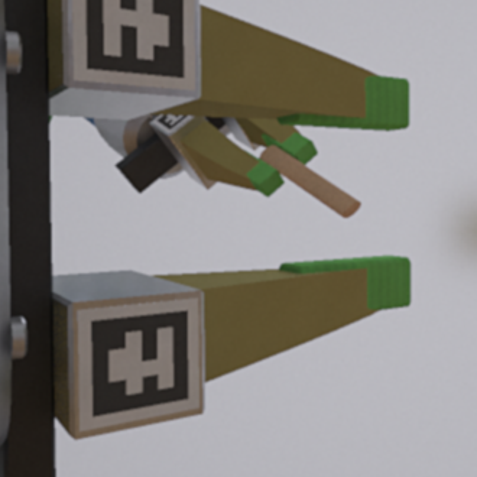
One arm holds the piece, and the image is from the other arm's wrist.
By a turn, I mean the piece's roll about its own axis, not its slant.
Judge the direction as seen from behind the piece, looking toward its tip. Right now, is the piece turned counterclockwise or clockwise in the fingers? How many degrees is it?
Counterclockwise, 3°

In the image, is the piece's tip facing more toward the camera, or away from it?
Toward

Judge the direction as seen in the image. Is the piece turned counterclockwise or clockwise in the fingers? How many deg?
Clockwise, 3°
